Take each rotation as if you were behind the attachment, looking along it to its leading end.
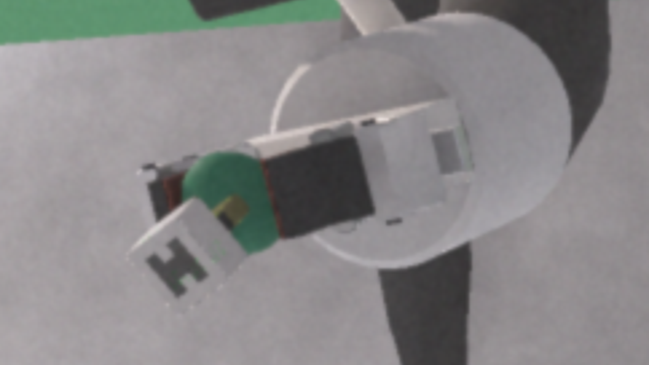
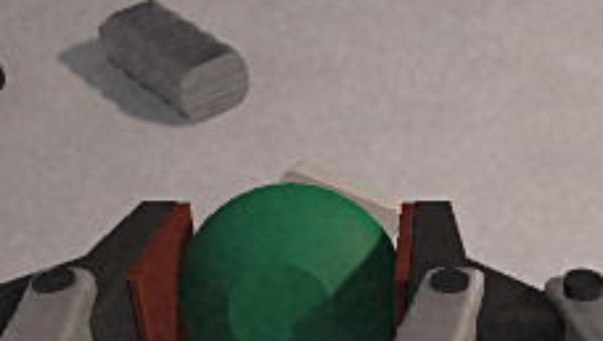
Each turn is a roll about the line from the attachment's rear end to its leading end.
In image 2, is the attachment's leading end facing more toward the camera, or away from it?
Away
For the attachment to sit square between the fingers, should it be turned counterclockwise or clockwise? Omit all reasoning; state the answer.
Counterclockwise
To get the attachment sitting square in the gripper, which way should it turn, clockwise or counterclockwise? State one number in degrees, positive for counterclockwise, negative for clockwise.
22
